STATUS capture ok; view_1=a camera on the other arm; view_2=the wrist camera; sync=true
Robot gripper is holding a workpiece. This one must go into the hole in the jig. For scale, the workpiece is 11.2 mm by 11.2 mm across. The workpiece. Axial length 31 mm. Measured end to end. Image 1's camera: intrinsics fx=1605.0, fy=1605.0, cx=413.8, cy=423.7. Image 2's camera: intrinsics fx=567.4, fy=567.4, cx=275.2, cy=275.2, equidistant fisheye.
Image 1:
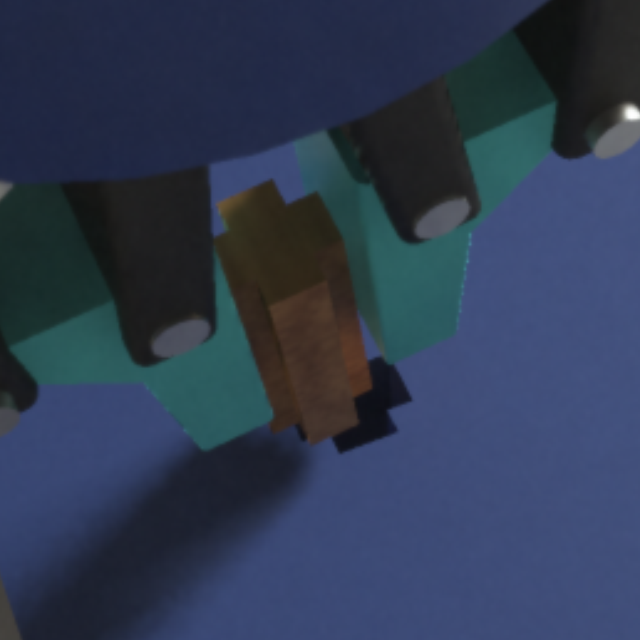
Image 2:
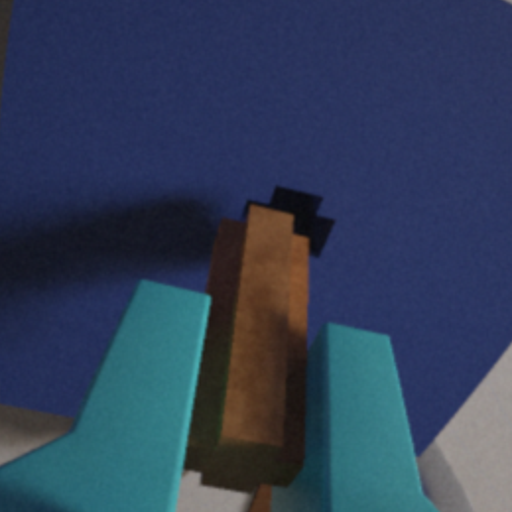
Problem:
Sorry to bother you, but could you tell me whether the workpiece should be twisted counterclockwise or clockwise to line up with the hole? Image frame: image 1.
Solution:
Clockwise

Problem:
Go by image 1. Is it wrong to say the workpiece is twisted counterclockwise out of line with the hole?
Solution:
No

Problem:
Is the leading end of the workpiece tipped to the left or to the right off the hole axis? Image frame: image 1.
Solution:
Right

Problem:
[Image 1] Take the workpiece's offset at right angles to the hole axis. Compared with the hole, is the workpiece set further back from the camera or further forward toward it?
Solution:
Further forward

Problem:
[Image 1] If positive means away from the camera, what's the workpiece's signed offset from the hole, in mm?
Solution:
-1 mm

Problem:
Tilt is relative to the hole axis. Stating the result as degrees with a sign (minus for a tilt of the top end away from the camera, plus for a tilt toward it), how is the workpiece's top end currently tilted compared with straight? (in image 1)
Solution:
+9°

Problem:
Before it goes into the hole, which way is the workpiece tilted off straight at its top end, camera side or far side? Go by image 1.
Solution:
Camera side
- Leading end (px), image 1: [312, 390]
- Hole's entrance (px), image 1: [346, 396]
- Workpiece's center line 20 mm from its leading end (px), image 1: [287, 301]
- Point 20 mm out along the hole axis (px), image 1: [335, 281]
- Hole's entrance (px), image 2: [284, 229]
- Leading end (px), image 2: [260, 242]
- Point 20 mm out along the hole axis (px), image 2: [304, 334]
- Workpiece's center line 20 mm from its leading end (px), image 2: [247, 370]
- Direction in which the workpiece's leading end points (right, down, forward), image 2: [0.05, -0.70, 0.71]
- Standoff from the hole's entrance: 4 mm
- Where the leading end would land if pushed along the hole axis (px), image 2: [258, 225]
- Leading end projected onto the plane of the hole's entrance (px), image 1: [314, 410]
